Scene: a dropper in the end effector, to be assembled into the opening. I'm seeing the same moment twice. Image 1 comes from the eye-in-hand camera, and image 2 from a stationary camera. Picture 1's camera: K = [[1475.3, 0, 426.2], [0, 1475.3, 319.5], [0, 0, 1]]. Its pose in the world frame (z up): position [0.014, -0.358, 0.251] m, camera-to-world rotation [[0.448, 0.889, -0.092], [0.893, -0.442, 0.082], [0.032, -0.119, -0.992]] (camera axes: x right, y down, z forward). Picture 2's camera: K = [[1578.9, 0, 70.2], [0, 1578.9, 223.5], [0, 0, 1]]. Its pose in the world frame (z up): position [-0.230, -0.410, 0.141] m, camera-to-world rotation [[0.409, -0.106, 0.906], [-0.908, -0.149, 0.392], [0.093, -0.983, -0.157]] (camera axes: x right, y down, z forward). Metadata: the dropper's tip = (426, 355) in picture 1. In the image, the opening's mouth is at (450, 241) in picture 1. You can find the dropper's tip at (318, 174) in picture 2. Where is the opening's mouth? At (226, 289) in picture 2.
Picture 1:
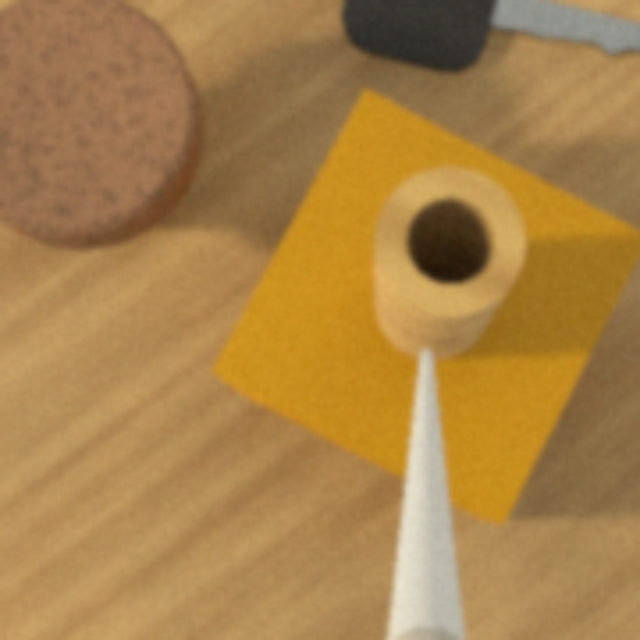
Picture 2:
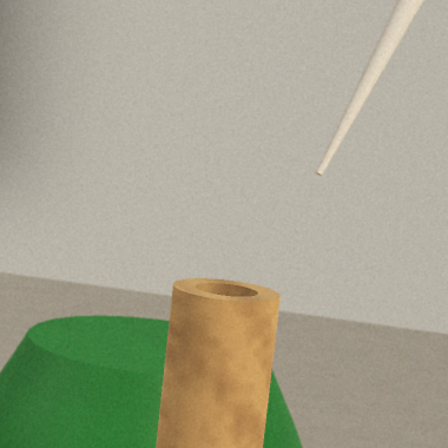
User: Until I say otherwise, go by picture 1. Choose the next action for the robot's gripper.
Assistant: Tilt the dropper's top 29° toward the top of the picture, pivoting on its leading end. Shift the dropper 3 mm to the right and 14 mm toward the top of the picture. Then push it straight in.
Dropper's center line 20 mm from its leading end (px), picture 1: (426, 455)
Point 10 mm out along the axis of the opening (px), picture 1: (455, 224)
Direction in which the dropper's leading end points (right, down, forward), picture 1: [0.00, -0.38, 0.92]
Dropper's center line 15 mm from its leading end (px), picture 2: (362, 90)
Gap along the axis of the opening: 18 mm
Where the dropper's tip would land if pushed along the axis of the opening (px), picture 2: (304, 289)
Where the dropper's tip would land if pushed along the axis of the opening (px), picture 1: (421, 371)
